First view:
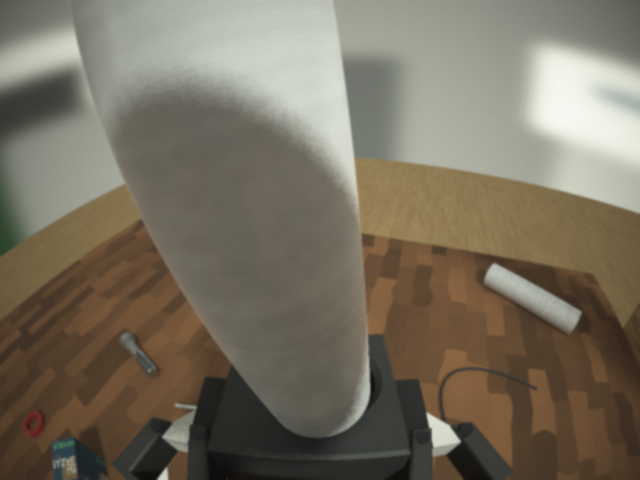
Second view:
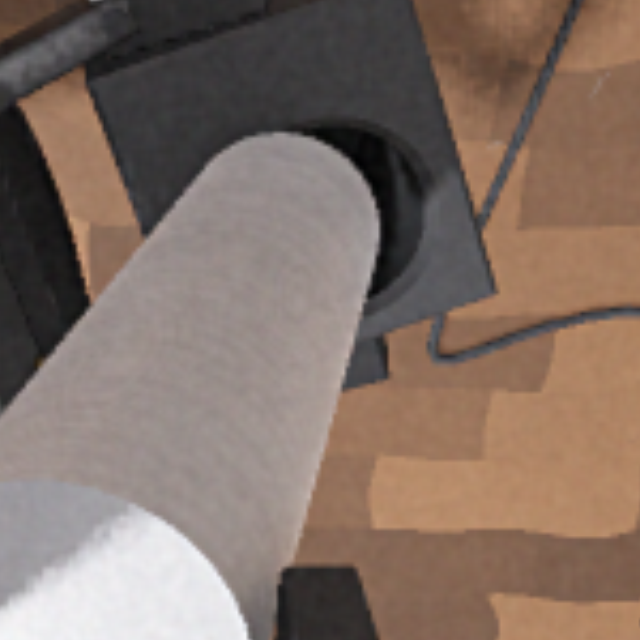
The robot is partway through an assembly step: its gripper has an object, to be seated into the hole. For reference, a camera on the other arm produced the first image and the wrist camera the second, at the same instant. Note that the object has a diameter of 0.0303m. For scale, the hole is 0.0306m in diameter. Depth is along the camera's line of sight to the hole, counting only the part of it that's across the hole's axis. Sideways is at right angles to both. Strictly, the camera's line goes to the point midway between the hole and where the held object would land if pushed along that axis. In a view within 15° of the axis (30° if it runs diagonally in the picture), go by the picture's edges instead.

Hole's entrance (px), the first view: [329, 378]
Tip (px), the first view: [318, 390]
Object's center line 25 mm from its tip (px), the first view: [302, 346]
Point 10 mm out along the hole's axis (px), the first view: [329, 357]
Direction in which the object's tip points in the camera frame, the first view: [0.15, 0.78, 0.60]
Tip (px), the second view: [281, 229]
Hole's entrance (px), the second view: [333, 222]
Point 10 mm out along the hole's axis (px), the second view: [344, 243]
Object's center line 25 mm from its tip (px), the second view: [258, 274]
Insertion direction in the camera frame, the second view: [-0.02, -0.36, 0.93]
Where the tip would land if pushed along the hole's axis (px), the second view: [278, 220]
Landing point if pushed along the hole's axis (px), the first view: [318, 397]

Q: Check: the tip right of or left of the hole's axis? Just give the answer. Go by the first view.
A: Left

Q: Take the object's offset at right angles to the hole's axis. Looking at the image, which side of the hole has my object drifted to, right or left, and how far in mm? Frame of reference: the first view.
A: Left, 3.2 mm

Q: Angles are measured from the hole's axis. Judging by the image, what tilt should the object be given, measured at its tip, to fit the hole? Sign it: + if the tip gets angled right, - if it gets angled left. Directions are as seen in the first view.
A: -8°

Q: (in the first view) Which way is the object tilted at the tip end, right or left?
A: Right

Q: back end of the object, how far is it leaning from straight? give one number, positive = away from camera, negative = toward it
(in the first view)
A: -13°

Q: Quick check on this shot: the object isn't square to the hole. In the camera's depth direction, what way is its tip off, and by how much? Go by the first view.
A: Away from the camera, 13°

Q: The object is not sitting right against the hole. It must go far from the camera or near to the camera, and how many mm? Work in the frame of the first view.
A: Far from the camera, by 8.2 mm.

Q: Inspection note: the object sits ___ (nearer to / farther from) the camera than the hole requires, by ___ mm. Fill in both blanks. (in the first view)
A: Nearer to, 8.2 mm
